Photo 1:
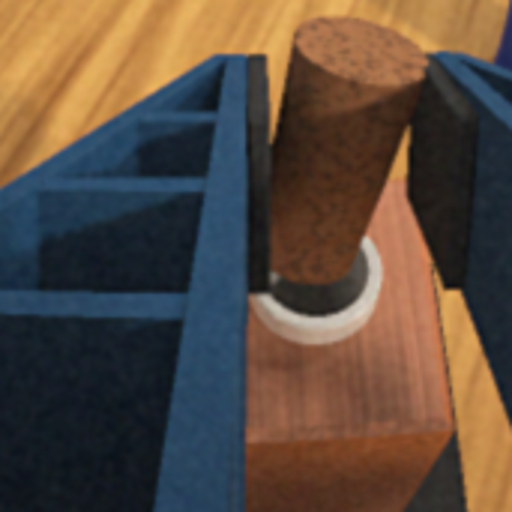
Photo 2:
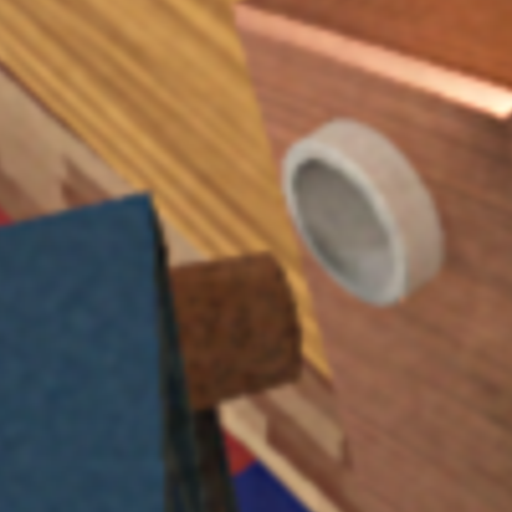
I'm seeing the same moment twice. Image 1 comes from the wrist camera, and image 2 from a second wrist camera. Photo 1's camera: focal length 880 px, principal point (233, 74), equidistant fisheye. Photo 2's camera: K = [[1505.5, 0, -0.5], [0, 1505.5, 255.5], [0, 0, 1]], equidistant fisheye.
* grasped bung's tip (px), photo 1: (303, 249)
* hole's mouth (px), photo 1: (315, 268)
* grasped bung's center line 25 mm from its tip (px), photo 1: (356, 67)
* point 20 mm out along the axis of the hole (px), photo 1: (324, 182)
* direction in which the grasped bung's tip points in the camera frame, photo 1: [-0.17, 0.85, 0.49]
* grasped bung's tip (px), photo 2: (279, 317)
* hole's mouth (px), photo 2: (341, 226)
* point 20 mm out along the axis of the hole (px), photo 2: (172, 337)
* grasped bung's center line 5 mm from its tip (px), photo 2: (226, 328)
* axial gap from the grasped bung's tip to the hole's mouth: 11 mm
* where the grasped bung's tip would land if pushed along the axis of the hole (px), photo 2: (369, 256)
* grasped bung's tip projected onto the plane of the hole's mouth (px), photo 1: (300, 291)

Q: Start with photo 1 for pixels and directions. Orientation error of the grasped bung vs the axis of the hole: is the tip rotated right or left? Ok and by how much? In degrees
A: left, 9 degrees

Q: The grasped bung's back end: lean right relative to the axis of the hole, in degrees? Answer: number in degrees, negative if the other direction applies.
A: 9

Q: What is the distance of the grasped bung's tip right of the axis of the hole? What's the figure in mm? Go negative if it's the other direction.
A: -2

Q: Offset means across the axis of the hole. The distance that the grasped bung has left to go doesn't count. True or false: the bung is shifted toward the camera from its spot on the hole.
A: True

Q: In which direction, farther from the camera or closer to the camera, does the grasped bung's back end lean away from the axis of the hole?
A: farther

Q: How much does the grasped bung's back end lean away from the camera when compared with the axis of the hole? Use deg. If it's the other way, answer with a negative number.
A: 20
